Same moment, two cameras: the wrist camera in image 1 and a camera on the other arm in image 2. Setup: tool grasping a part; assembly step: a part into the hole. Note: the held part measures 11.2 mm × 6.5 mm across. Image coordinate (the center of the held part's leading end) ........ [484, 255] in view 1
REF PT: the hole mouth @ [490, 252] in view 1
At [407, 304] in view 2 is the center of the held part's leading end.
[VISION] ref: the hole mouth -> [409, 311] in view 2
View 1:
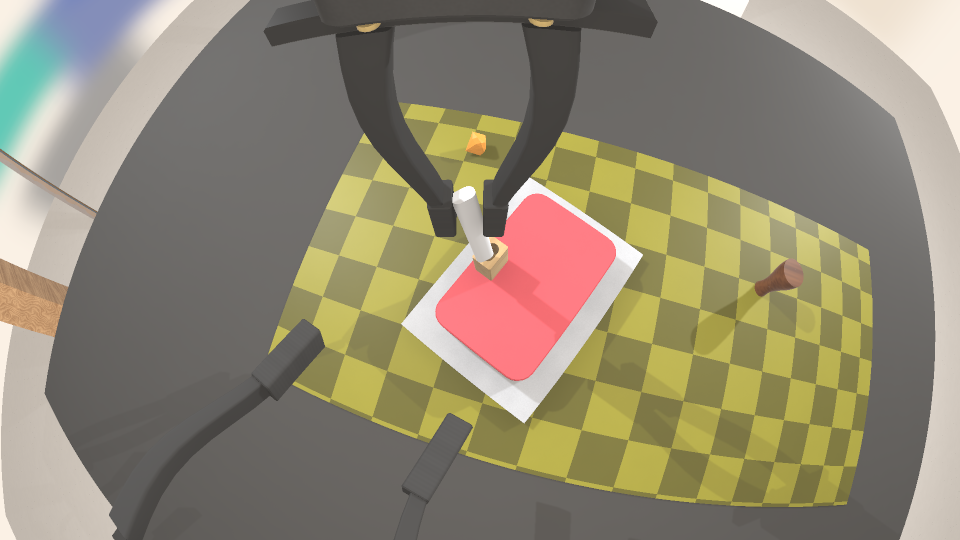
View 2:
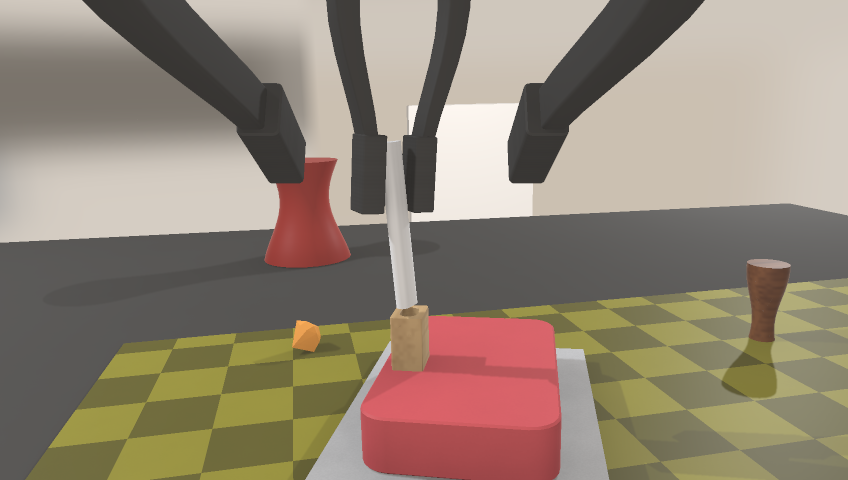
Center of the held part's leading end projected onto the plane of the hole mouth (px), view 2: [407, 315]
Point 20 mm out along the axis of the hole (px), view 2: [408, 269]
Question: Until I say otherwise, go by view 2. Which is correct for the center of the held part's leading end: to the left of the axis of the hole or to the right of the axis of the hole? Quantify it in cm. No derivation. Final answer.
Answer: Left, 0.10 cm
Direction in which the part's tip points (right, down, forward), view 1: [0.14, 0.32, 0.94]
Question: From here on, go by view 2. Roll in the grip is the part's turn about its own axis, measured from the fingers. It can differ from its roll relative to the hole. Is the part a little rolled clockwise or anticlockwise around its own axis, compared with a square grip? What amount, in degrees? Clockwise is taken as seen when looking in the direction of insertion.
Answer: Anticlockwise, 26°
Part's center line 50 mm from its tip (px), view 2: [395, 193]
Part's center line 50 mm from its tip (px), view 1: [471, 218]
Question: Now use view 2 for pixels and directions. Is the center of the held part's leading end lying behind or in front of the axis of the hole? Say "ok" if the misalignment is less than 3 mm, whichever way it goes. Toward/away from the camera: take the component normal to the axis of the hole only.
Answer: In front
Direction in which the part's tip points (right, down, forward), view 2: [0.10, 0.97, 0.22]
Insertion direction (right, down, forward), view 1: [0.07, 0.30, 0.95]
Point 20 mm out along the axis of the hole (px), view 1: [488, 239]
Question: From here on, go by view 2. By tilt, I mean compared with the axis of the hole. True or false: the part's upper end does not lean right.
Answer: true
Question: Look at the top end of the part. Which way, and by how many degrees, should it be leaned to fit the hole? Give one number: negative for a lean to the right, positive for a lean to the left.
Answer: -4°
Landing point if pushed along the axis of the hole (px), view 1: [484, 258]
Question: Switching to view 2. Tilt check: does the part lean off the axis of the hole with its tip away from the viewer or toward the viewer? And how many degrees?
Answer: Away, 1°
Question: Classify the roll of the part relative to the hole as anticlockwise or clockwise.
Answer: Clockwise
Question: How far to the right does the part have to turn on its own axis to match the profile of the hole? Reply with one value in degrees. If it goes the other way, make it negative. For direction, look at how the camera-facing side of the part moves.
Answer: 25
